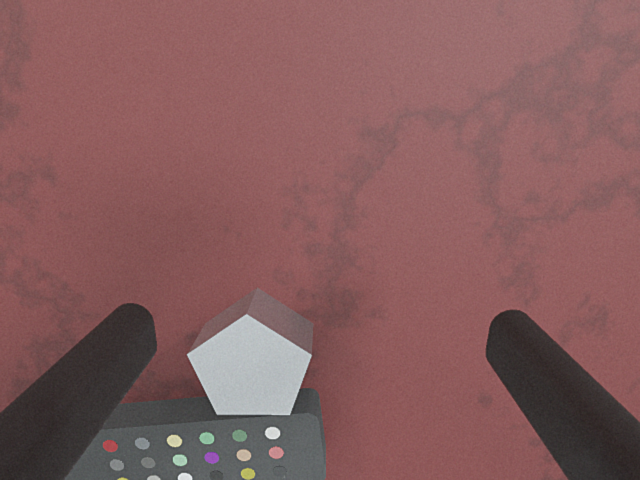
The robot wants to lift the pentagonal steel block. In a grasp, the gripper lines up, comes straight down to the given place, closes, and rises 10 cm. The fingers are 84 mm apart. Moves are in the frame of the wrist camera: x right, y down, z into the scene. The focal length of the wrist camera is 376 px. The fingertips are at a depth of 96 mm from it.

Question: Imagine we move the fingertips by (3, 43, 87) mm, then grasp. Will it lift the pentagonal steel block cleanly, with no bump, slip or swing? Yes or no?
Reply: No

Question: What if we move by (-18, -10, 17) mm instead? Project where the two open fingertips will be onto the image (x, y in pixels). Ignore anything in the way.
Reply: (121, 285) and (402, 290)

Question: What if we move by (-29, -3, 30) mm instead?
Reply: (108, 300) and (359, 304)

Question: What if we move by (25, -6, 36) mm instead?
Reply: (272, 288) and (512, 292)

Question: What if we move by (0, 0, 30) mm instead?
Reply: (196, 309) and (446, 314)

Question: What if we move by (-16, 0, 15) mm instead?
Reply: (123, 319) and (408, 324)

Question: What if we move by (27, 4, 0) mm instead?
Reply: (261, 349) and (590, 355)

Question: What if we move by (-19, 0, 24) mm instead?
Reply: (129, 313) and (393, 318)
